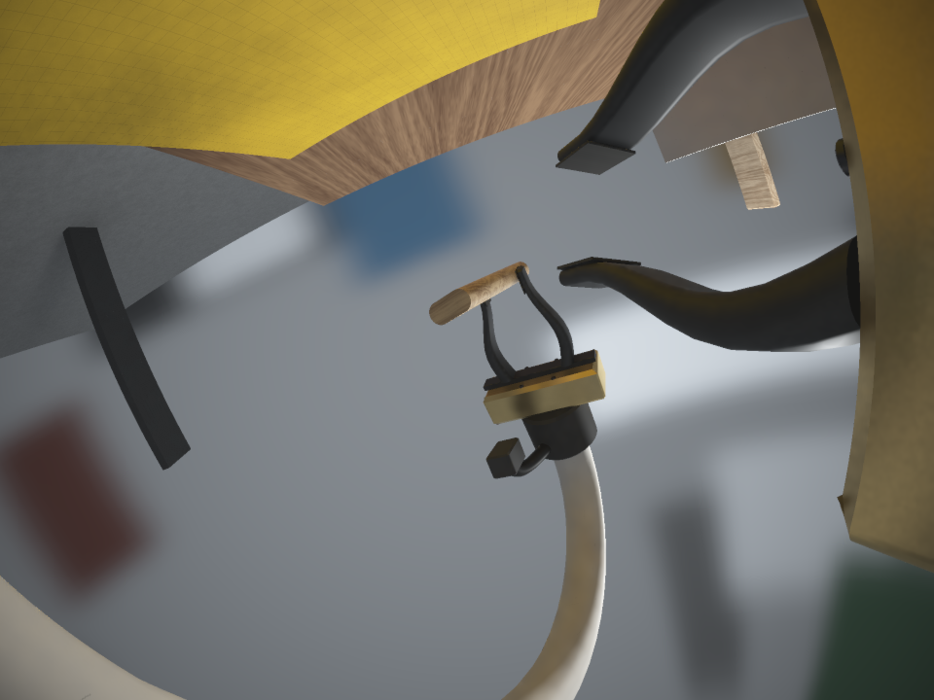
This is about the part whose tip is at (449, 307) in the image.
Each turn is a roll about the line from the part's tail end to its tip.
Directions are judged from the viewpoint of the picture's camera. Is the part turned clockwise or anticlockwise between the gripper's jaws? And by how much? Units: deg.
12° anticlockwise
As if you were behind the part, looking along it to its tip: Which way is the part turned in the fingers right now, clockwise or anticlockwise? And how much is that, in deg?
12° clockwise
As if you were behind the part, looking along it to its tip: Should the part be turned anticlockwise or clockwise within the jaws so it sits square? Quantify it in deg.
12° anticlockwise
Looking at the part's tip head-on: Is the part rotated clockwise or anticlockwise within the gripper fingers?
anticlockwise
